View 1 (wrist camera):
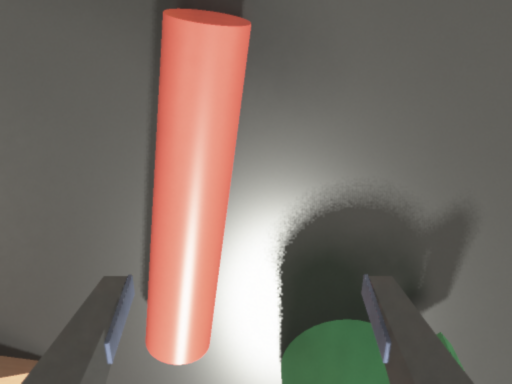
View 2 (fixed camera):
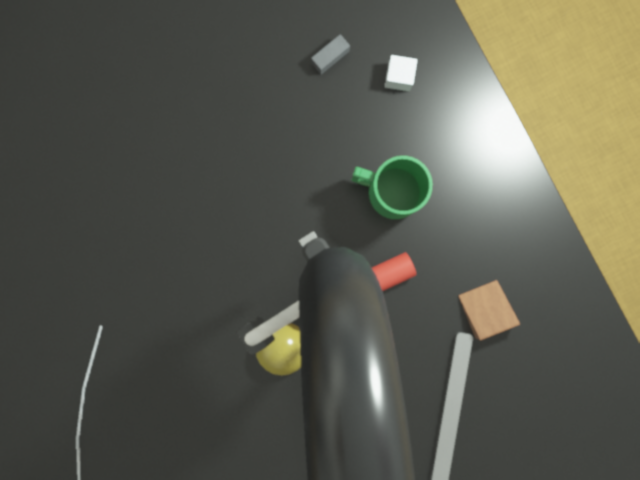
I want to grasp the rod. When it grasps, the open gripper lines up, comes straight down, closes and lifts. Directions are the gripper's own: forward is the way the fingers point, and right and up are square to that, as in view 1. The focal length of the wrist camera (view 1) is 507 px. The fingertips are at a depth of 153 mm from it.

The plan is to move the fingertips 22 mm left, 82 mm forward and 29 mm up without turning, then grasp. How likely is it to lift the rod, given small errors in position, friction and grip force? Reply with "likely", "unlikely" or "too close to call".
too close to call
